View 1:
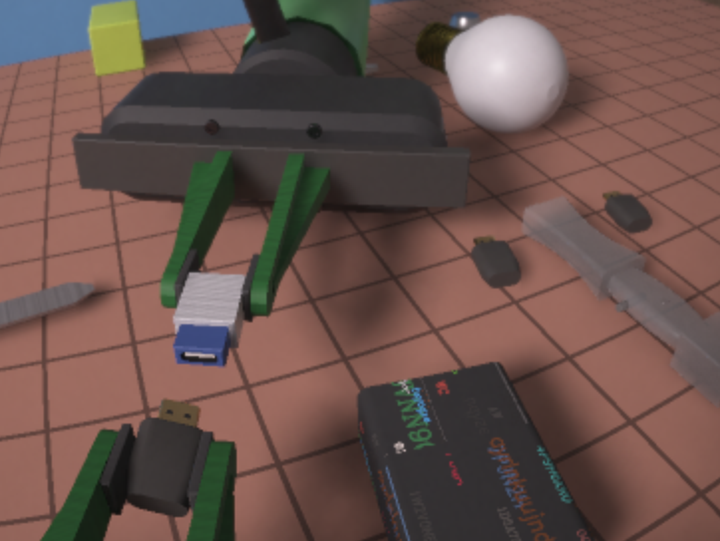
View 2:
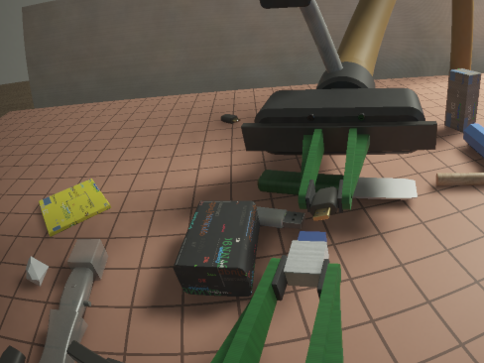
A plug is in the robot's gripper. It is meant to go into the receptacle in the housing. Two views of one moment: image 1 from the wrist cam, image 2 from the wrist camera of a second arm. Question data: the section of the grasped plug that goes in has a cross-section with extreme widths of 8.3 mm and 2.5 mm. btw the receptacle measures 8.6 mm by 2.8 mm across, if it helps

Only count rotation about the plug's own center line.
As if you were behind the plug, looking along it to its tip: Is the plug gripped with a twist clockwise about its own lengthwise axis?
Yes
